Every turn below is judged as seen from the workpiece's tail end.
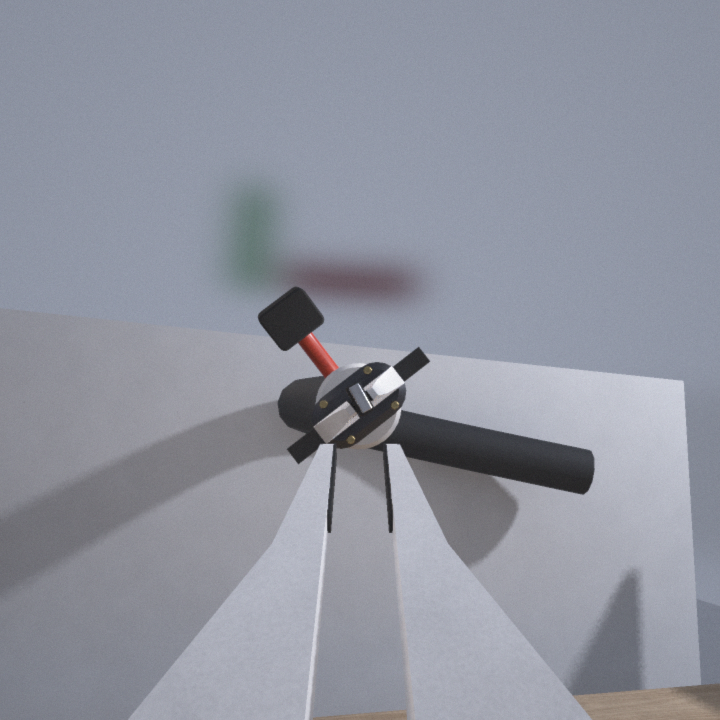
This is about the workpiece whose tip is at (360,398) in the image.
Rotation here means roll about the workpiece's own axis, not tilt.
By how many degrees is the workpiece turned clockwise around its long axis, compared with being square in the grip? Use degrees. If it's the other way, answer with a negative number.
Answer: -8
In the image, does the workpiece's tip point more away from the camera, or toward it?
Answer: Toward
